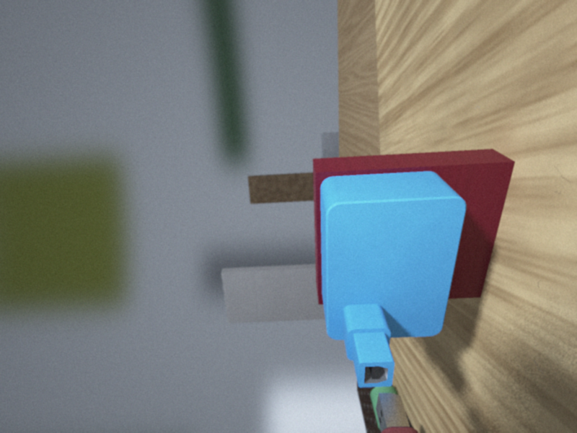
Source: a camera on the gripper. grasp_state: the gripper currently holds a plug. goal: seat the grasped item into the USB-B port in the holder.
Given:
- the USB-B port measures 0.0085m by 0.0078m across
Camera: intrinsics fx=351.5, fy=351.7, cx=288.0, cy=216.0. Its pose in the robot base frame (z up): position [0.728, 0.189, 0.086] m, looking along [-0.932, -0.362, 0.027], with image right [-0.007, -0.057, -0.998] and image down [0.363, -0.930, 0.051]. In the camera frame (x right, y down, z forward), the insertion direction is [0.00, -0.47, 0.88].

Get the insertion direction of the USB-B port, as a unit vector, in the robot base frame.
[-0.99, 0.11, 0.00]
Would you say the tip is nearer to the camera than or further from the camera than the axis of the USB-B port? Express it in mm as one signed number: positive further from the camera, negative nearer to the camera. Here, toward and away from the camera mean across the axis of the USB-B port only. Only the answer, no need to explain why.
5.0
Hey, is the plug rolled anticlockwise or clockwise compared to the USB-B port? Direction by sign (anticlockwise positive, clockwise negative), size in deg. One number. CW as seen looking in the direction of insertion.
-3.3
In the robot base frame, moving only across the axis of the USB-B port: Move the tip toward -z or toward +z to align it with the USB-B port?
+z
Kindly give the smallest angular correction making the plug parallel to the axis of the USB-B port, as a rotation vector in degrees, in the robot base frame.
[0, 0, 0]
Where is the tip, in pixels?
(388, 400)
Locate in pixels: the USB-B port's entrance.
(376, 374)
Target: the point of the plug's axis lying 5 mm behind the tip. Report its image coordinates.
(391, 415)
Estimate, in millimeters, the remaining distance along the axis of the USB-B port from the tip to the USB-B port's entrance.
6.4 mm
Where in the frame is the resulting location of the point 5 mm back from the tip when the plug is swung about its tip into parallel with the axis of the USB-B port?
(391, 414)
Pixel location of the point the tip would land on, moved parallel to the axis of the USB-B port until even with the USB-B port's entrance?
(383, 383)
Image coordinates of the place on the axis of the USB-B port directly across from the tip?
(380, 391)
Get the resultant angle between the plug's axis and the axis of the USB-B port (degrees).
0.5
